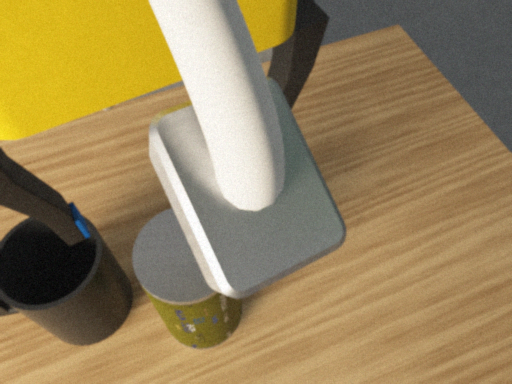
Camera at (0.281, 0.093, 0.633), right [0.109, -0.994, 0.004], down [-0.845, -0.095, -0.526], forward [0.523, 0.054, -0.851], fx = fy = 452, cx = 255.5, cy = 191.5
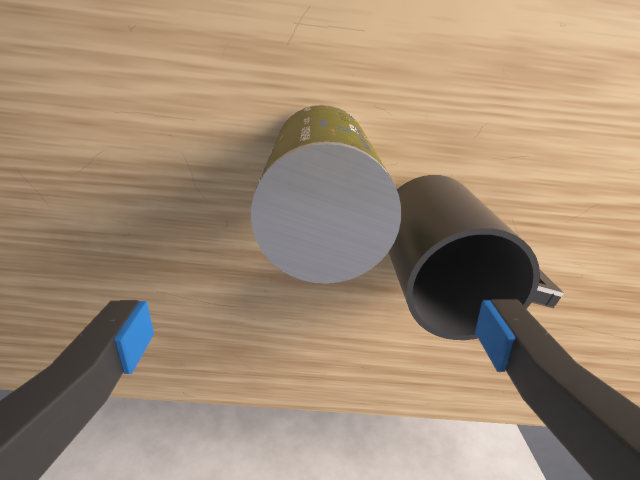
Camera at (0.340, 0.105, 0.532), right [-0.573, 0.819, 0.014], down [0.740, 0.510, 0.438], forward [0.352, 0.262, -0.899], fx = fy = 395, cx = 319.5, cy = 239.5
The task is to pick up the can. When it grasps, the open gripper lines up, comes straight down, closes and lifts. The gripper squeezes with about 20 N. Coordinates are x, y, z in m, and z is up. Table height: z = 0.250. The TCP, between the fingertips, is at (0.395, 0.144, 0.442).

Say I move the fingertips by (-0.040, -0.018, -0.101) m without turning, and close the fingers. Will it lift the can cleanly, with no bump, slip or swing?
No.

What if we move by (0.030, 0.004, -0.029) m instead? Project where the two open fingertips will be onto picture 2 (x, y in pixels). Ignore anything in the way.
(155, 327) and (399, 326)
